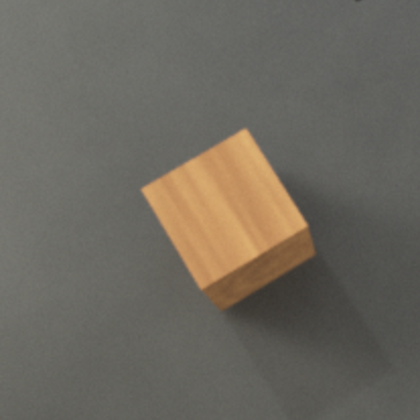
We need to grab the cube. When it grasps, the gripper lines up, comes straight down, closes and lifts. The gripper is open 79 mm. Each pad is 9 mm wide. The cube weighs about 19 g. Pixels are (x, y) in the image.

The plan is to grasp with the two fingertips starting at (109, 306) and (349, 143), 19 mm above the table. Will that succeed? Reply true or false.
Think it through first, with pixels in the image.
Way in: clear.
The fingers overlap it by 13 mm from their tips.
Width at the pads: 31 mm
Once gripped, the pads press on it head-on.
Weight: about 19 g
Center of mass: (233, 223), 1 mm horizontally from the middle of where it's gripped
The pads can hold that.
Answer: true
